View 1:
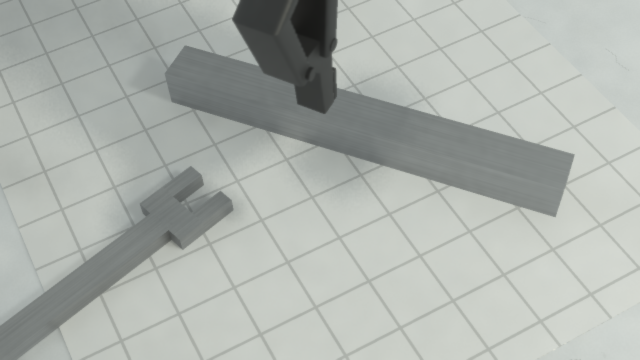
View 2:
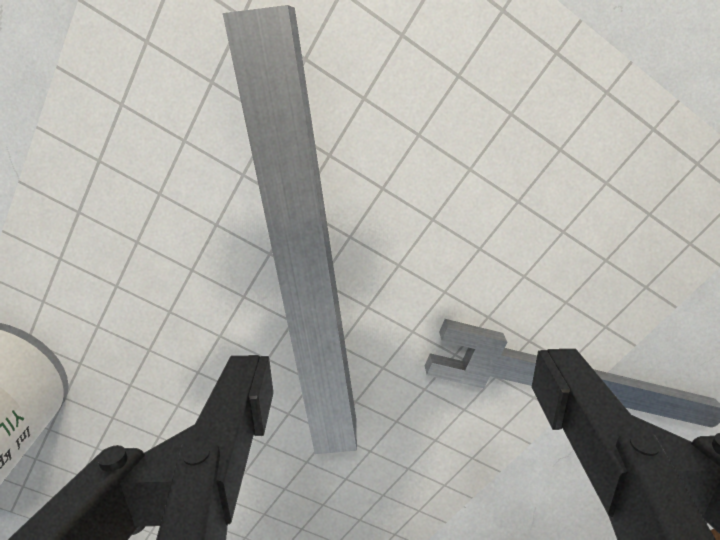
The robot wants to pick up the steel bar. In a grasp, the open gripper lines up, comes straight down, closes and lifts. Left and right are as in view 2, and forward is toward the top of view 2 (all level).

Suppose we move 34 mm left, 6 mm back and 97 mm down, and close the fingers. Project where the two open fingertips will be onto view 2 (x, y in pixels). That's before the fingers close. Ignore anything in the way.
[229, 242] and [379, 239]

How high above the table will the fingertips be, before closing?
11 mm

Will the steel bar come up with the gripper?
Yes.

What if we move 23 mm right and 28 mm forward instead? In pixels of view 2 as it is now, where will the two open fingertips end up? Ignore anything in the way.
[366, 274] and [658, 267]

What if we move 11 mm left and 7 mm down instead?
[233, 357] and [482, 351]
